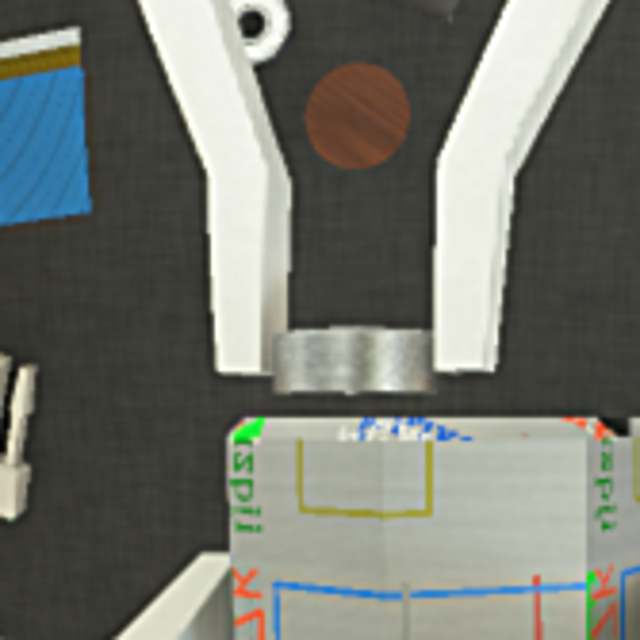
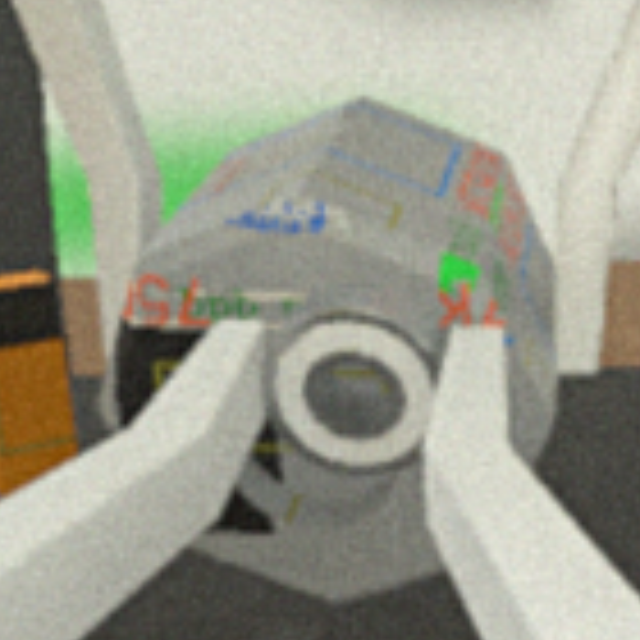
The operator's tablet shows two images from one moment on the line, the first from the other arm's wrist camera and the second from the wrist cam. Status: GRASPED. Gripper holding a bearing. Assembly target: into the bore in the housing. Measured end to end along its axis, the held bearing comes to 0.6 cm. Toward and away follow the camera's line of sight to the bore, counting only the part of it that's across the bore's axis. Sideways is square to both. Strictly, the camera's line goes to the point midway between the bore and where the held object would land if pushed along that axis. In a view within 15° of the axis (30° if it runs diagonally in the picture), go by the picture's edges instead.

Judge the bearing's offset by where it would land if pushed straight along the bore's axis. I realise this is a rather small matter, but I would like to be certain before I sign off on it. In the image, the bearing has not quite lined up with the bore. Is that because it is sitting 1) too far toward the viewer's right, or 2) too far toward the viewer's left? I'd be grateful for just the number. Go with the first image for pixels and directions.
2
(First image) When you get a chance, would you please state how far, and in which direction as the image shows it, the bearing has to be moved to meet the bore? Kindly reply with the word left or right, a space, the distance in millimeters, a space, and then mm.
right 10.0 mm
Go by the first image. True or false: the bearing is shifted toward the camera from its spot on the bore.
True
